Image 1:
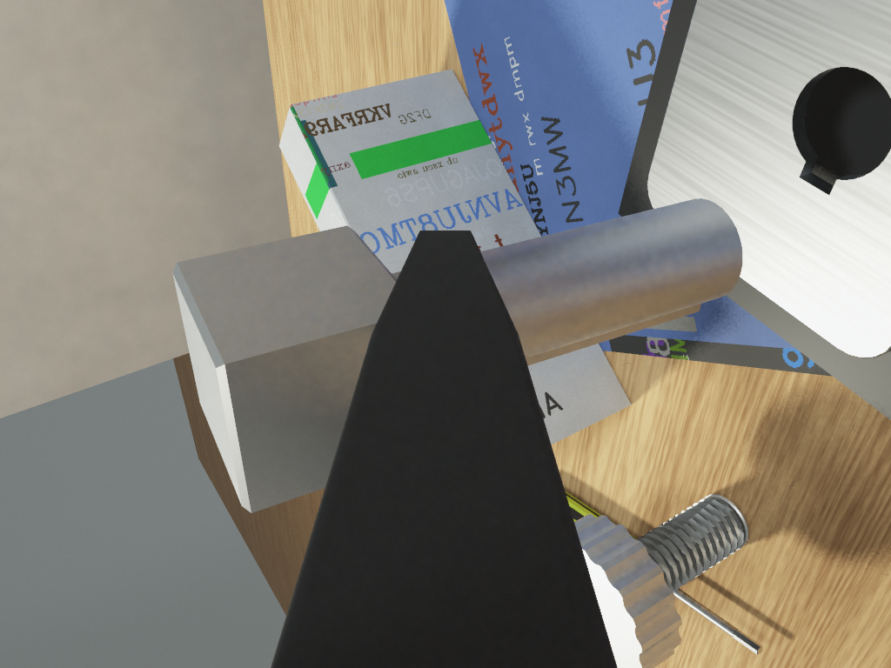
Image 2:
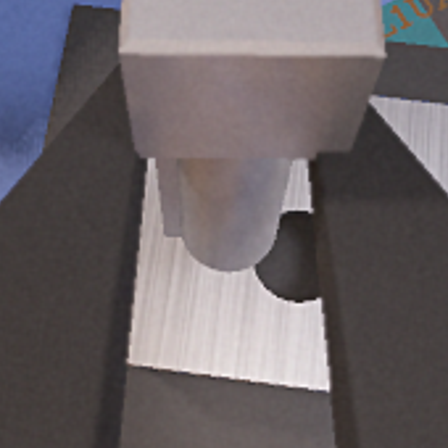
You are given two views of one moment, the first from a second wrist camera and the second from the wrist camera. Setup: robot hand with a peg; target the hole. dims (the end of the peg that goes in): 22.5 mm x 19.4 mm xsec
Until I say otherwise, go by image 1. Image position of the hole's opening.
[841, 124]
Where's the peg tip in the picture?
[704, 249]
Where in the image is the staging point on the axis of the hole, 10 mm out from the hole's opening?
[809, 135]
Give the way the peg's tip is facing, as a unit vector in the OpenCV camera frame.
[0.89, -0.25, 0.38]
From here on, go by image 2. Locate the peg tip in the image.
[228, 225]
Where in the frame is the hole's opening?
[298, 255]
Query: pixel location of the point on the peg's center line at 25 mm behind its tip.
[232, 179]
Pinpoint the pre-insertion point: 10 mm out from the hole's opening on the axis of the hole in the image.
[301, 247]
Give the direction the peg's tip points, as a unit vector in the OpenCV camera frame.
[-0.02, 0.44, 0.90]
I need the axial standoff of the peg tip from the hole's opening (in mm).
35.2
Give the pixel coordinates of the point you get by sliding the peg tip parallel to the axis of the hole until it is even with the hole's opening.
[228, 258]
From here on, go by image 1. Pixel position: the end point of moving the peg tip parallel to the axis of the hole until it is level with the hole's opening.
[820, 201]
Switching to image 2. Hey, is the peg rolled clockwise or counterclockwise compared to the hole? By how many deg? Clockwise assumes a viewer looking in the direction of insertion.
7° counterclockwise
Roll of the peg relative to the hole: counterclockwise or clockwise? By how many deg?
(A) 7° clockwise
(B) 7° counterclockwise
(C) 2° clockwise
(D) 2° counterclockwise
B
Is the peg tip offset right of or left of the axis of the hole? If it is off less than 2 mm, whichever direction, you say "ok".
Left
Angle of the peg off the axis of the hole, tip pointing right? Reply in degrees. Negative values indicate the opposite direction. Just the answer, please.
-1
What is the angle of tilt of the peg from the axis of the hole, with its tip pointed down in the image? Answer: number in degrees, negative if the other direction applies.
6
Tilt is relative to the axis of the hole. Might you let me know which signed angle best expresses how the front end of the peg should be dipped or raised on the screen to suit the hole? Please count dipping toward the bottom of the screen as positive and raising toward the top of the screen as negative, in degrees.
-6°
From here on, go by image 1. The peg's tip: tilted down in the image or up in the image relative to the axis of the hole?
Down
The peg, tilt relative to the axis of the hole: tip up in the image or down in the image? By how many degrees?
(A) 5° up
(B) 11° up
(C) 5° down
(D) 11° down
C
